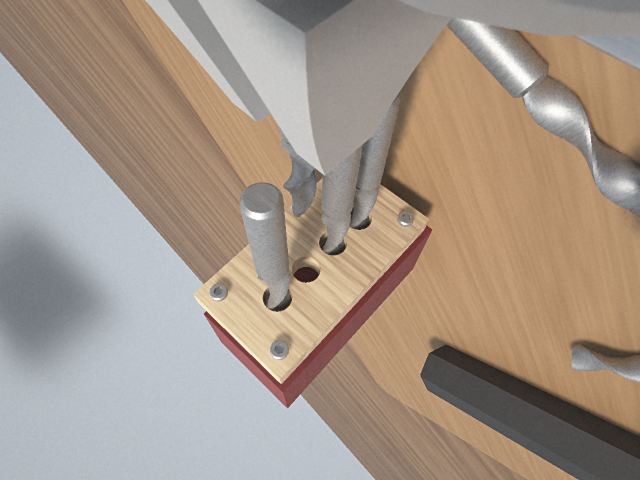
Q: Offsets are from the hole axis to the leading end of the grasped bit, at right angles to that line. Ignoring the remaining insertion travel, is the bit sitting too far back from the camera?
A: Yes.
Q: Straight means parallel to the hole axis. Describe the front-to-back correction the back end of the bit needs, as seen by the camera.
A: Leaning away from the camera
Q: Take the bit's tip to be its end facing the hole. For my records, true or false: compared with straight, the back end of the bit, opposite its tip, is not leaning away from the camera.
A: True
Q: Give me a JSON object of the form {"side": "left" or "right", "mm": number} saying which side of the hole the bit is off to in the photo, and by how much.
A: {"side": "left", "mm": 2}
